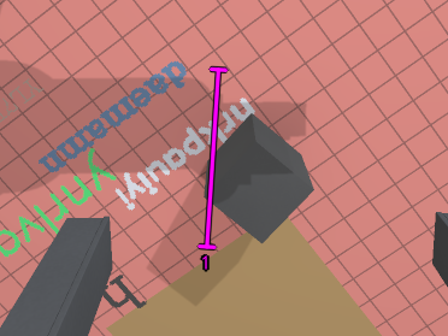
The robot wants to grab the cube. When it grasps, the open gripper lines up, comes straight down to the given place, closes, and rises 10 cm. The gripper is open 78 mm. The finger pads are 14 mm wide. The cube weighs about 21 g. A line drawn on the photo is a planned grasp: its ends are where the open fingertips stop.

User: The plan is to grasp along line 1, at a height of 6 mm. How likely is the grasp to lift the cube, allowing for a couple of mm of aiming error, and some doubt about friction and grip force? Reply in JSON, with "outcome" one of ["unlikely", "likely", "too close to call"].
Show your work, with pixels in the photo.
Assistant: Open fingertips: (206, 246) and (218, 69)
Way in: clear.
The fingers overlap it by 23 mm from their tips.
They meet a corner or a slope.
That's too steep for friction to hold.
Answer: {"outcome": "unlikely"}
